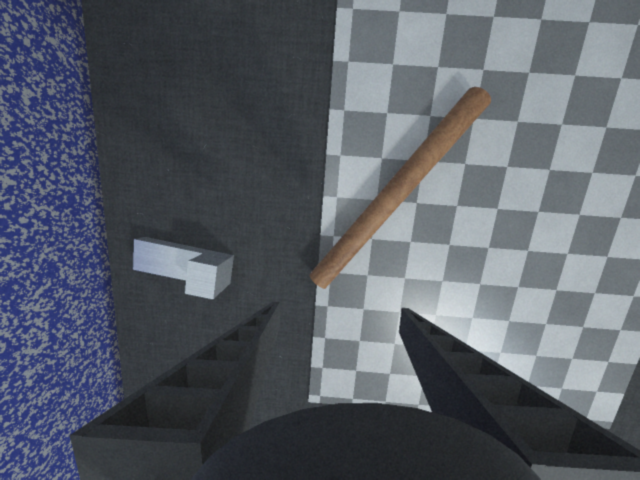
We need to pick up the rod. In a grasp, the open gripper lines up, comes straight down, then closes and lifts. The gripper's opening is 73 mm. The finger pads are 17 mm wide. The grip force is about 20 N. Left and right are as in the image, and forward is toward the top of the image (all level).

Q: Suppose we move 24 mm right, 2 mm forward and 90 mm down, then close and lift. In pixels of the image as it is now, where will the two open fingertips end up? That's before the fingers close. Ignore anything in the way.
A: [322, 265] and [396, 268]

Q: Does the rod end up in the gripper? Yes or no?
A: No

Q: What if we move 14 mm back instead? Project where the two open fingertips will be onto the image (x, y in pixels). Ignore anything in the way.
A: [280, 334] and [398, 340]

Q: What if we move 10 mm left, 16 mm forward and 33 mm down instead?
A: [275, 271] and [373, 275]

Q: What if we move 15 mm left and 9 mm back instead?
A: [256, 327] and [374, 333]

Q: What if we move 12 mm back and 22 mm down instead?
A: [286, 313] and [388, 318]
